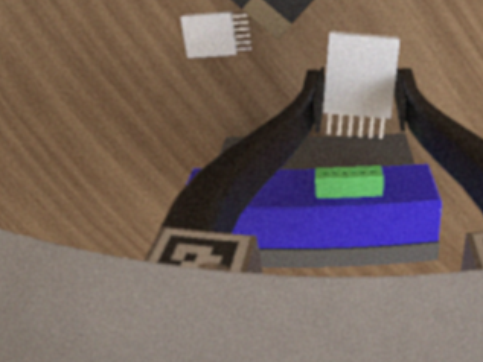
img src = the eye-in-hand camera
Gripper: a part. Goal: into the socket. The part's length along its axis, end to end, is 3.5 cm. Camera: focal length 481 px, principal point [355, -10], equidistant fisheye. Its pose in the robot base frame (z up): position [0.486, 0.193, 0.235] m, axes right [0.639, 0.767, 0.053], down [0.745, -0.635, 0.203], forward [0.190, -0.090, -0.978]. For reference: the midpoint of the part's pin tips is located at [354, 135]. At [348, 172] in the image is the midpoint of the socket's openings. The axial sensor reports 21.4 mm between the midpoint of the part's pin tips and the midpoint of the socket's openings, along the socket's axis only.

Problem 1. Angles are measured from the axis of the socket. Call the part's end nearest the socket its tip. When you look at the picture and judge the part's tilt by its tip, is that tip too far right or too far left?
The tip is too far left.
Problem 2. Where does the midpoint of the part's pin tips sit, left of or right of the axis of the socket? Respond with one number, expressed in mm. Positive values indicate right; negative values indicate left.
+2
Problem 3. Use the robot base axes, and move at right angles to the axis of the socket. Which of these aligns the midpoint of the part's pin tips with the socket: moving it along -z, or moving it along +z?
-z
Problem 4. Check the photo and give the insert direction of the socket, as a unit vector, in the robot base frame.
[0.78, -0.63, 0.00]
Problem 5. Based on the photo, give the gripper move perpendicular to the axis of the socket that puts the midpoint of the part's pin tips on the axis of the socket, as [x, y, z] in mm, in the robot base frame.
[-1.2, -1.5, -10.1]
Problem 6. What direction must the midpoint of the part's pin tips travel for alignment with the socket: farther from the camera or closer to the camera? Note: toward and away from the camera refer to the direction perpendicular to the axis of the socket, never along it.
Farther
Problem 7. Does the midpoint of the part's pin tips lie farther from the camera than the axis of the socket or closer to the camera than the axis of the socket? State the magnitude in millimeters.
10 mm closer
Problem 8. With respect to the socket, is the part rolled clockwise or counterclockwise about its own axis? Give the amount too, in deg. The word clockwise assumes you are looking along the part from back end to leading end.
3° clockwise
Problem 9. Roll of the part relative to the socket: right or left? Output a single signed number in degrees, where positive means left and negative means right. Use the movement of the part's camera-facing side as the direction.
+3
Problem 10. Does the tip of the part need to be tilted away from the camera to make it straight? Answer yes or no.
yes
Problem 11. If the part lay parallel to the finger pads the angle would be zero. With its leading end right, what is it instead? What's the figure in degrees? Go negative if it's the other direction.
-6
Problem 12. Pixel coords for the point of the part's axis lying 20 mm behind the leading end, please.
[360, 79]
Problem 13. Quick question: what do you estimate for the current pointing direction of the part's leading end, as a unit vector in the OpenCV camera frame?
[-0.09, 0.99, 0.11]
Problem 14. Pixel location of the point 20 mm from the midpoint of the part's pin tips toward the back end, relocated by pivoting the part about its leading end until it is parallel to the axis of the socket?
[353, 81]
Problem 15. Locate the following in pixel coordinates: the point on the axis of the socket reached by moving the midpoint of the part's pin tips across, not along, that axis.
[347, 122]
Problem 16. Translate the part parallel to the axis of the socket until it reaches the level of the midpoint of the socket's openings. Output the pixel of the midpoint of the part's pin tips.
[355, 187]
